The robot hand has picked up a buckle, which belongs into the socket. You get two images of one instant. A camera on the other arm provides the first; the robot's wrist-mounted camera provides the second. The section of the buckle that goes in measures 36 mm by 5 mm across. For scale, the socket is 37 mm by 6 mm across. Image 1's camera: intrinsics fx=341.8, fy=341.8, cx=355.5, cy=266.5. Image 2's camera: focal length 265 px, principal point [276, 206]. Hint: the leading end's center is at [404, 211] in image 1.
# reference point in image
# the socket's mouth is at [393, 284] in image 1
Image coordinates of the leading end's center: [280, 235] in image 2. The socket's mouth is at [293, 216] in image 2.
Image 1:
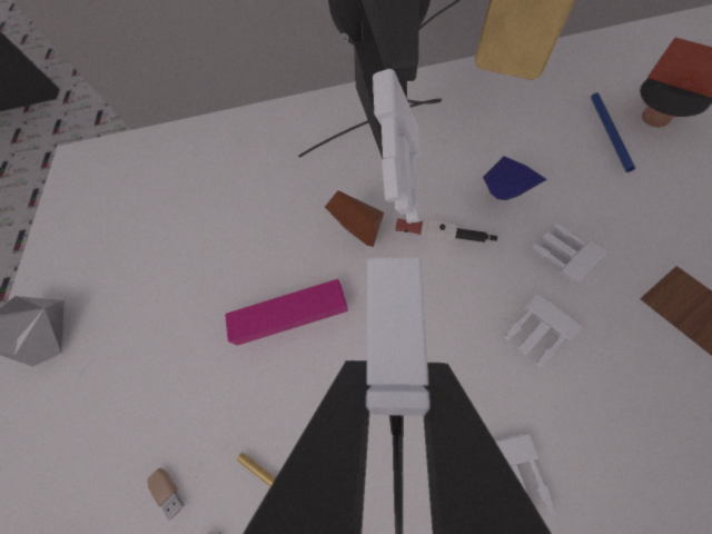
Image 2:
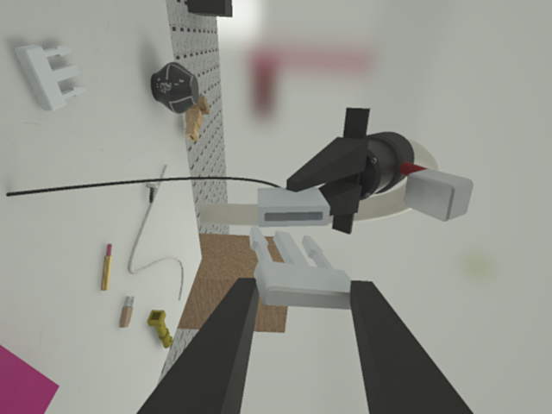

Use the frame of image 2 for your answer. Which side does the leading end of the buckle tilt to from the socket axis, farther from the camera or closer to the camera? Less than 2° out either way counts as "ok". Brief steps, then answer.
If it were straight, the buckle would be seen about 30° from end-on
It's seen about 35° from end-on
Its back end leans 35 - 30 = 5° farther from the camera, so its leading end points closer to the camera
Answer: Closer

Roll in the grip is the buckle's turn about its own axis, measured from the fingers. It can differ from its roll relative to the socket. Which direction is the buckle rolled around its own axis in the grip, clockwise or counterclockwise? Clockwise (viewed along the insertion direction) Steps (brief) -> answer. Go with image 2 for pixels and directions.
Across its leading end, its midline runs from [250, 230] to [308, 239]
Square in the fingers, that would run from [249, 241] to [310, 229]
So it's rolled about 22° clockwise
Answer: Clockwise

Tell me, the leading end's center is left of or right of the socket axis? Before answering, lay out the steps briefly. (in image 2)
Leading end at [280, 235], socket at [293, 216]
Gap along the axis ≈ 32.6 mm
Pushed straight in, it lands at [276, 209]
Its miss has a component of 15.5 px left
Scale that way ≈ 1.61 px/mm
Offset = 15.5 / 1.61 = 9.6 mm
Answer: Left

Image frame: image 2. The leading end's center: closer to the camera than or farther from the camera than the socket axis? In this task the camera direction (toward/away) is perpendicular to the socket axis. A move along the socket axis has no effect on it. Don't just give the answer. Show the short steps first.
Image 2: leading end at [280, 235], socket at [293, 216]
Image 1: leading end at [404, 211], socket at [393, 284]
Let g be the gap along the axis, d the offset away from image 2's camera, and s the offset to the right in image 2
s ≈ -9.7 mm
In image 2 it looks 7.1 mm out along the axis: 0.45 g + 0.89 d + 0.06 s = 7.1
In image 1 it looks 27.7 mm out along the axis: 0.95 g + 0.08 d + 0.29 s = 27.7
Solving: g = 32.8 mm, d = -7.9 mm
Answer: Closer

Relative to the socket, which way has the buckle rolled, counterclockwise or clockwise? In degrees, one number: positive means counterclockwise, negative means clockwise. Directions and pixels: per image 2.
-18

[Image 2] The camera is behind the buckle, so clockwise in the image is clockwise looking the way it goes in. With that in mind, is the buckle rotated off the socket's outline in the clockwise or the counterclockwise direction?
It's rotated off in the clockwise direction.
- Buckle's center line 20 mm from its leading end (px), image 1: [401, 162]
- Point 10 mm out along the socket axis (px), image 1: [392, 255]
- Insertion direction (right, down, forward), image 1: [-0.01, 0.94, -0.35]
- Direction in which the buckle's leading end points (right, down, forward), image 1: [0.03, 0.99, -0.16]
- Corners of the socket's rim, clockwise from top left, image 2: [264, 212], [323, 211], [322, 220], [264, 221]
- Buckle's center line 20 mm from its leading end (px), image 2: [293, 258]
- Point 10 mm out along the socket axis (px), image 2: [296, 223]
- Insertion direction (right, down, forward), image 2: [-0.07, -0.39, 0.92]
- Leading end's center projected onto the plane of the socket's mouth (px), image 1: [407, 293]
